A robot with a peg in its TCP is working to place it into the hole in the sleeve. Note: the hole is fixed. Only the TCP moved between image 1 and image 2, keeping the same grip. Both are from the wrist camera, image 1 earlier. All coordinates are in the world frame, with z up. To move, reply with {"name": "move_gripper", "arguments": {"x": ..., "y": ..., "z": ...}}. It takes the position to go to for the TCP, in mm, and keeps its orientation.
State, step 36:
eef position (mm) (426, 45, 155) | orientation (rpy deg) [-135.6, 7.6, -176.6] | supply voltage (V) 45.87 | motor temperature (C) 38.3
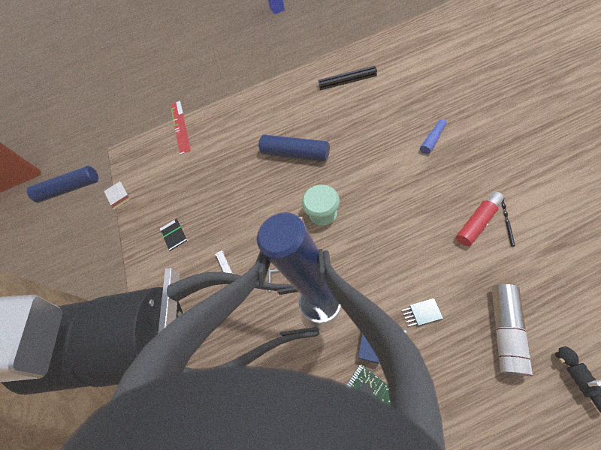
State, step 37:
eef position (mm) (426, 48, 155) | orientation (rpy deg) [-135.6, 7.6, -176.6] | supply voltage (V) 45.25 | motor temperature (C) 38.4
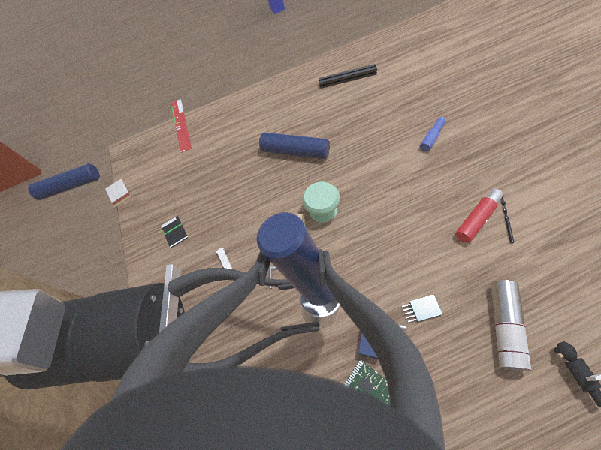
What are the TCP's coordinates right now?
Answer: (426, 48, 155)
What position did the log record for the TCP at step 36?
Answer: (426, 45, 155)
